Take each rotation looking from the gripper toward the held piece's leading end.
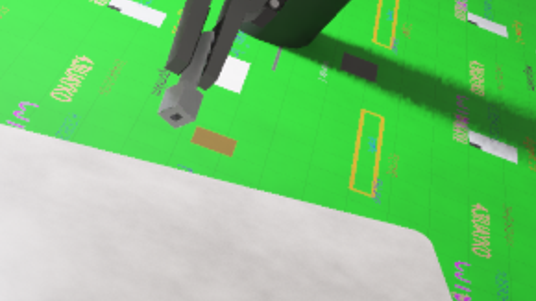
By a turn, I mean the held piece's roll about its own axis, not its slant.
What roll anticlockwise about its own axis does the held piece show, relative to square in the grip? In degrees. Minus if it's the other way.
18
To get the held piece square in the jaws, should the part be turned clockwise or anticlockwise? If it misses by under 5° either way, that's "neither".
Clockwise
